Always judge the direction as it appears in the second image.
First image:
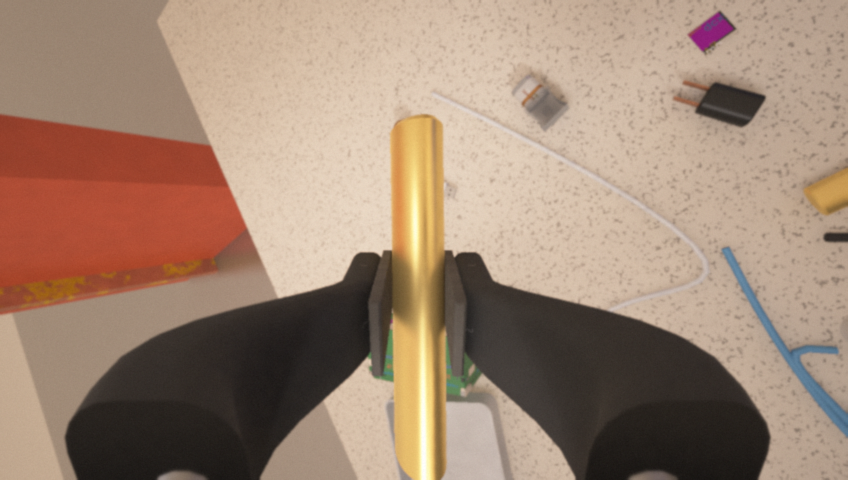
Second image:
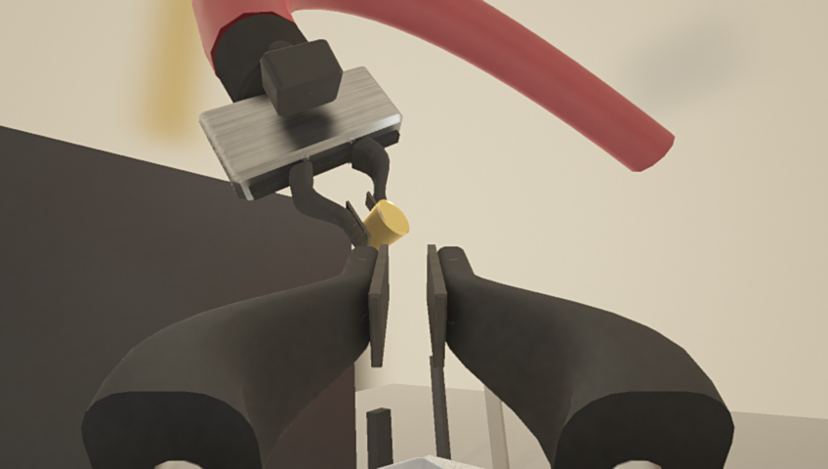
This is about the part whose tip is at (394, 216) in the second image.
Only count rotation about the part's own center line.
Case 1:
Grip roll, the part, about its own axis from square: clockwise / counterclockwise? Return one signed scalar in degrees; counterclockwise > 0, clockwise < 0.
14
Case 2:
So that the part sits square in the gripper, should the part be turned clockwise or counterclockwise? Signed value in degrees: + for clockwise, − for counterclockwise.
14
